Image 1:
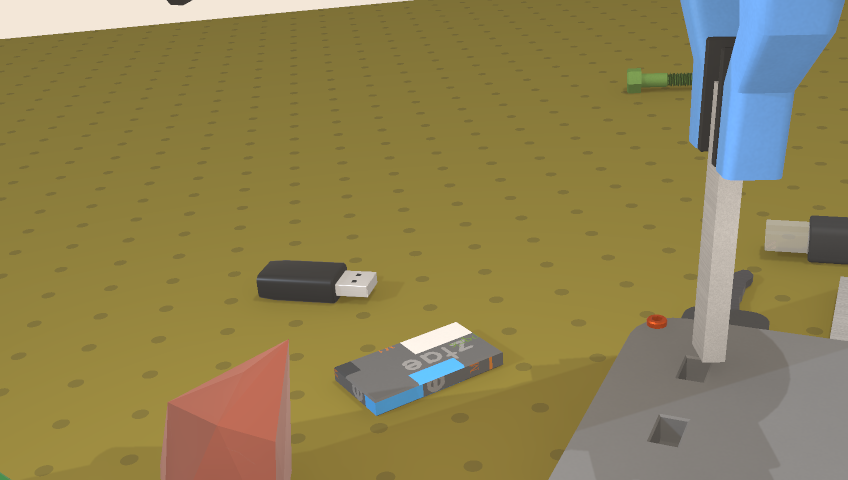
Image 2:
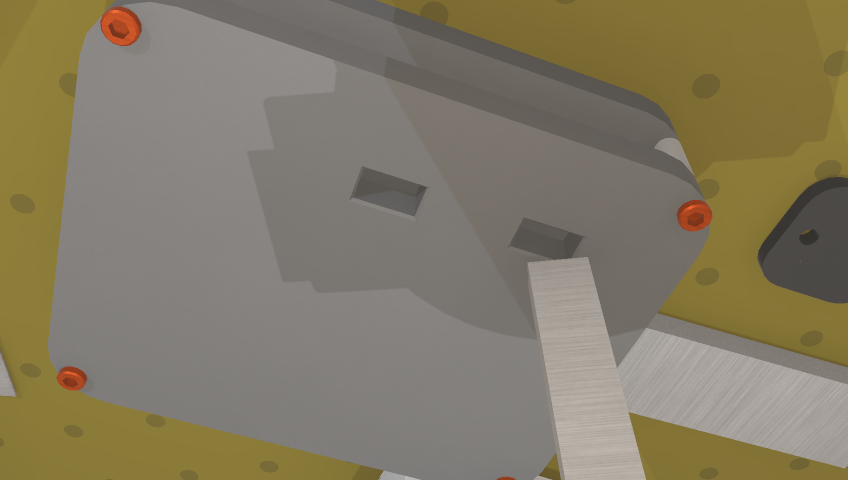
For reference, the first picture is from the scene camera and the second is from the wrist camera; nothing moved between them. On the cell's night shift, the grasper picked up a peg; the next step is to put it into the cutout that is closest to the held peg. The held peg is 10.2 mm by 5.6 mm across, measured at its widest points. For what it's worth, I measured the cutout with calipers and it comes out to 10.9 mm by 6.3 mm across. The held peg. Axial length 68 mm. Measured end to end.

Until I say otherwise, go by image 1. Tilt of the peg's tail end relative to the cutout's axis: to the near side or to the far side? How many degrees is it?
far side, 3°

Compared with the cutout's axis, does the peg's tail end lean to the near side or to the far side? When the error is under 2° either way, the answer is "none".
far side

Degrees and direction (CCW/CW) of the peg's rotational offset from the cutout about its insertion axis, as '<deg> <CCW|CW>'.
26 CCW

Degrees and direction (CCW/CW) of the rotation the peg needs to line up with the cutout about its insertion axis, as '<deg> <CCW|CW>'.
26 CW

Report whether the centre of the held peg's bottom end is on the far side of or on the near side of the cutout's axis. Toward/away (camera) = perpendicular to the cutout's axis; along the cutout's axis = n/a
far side

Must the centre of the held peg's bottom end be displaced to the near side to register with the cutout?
yes

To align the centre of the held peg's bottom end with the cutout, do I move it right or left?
left

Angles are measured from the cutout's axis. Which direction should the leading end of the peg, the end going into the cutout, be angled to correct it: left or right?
right
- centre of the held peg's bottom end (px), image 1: [708, 352]
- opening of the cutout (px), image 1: [694, 368]
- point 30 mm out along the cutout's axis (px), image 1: [699, 260]
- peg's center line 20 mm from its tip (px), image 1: [714, 279]
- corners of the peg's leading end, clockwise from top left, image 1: [691, 343], [713, 343], [725, 362], [702, 362]
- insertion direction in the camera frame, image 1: [0.07, 0.91, 0.40]
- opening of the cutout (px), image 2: [547, 243]
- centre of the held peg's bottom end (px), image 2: [557, 271]
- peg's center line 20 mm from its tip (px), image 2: [576, 359]
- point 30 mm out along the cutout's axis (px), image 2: [566, 370]
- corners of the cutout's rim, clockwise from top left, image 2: [525, 220], [583, 238], [567, 265], [510, 247]
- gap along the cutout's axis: 3.5 mm
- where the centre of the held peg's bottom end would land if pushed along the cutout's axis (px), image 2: [555, 259]
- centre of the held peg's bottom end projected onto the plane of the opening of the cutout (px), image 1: [707, 364]

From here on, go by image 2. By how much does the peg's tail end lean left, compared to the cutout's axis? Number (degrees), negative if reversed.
-2

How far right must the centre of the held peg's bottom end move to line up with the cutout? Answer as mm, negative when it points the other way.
-1.0
